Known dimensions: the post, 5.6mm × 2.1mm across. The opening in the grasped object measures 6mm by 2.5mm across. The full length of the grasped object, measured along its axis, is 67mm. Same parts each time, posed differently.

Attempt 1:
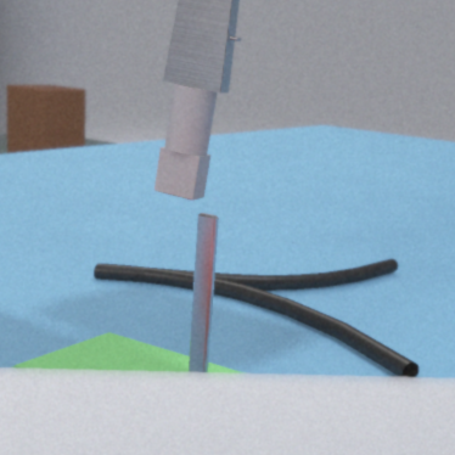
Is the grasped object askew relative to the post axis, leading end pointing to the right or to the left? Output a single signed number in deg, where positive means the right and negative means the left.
-6

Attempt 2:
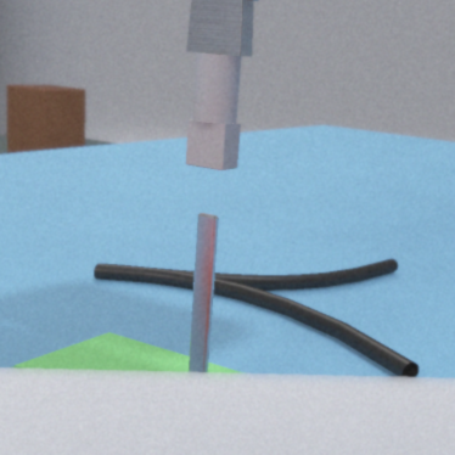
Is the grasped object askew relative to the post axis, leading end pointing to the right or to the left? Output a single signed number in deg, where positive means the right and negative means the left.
0

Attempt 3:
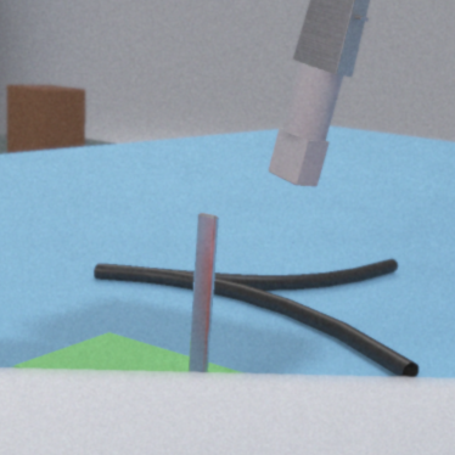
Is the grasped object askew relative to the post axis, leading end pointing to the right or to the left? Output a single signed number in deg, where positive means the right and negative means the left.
-9

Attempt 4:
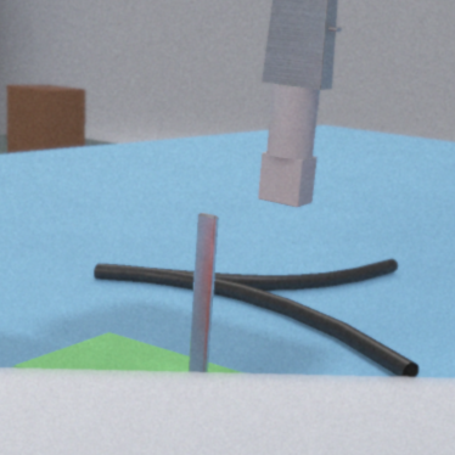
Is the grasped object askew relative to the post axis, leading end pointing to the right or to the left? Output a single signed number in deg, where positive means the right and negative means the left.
0

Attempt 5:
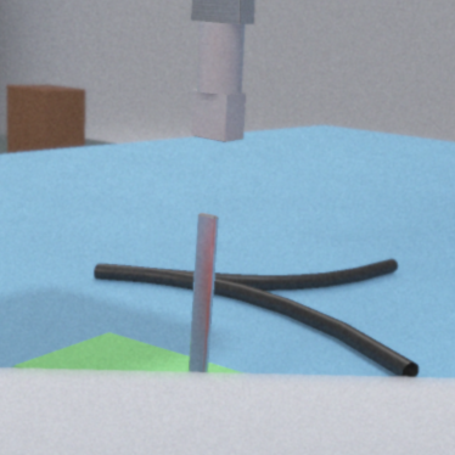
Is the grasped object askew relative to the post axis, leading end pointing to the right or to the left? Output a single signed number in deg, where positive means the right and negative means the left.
2

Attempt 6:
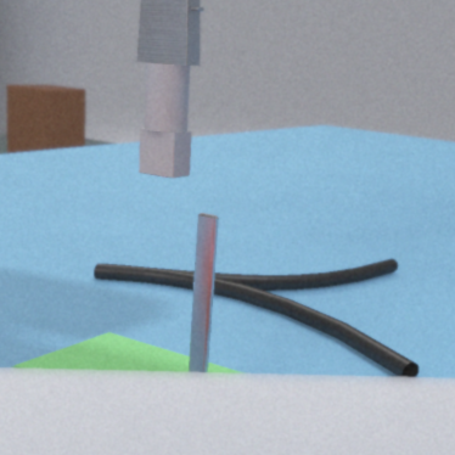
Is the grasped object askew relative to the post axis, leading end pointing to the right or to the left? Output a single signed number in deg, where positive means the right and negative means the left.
1

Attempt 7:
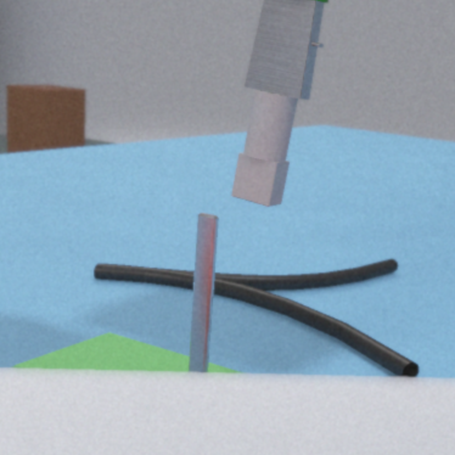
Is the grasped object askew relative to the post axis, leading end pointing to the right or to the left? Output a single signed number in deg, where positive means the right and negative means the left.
-6

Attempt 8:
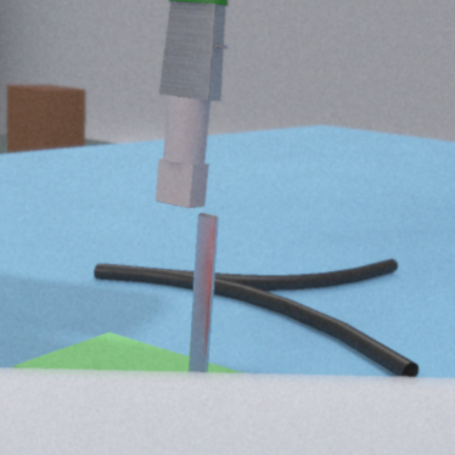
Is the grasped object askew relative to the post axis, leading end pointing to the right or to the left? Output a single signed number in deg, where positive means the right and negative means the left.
-2
